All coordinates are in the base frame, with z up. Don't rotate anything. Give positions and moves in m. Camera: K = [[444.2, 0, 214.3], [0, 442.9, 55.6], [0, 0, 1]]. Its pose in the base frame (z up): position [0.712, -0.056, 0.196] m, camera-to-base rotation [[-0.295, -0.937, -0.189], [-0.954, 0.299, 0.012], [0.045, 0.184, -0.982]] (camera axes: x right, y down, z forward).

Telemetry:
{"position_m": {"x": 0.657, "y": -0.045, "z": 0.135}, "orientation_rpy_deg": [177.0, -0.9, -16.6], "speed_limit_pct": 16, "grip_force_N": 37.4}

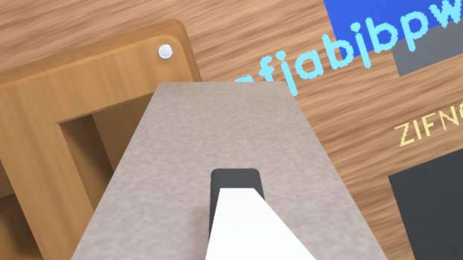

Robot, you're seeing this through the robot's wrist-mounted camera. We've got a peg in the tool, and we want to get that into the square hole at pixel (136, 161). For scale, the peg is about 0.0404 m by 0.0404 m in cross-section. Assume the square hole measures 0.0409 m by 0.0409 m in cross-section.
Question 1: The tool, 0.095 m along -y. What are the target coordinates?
{"x": 0.657, "y": -0.140, "z": 0.135}
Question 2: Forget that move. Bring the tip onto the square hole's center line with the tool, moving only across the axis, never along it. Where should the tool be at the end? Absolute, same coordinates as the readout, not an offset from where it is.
{"x": 0.658, "y": -0.015, "z": 0.135}
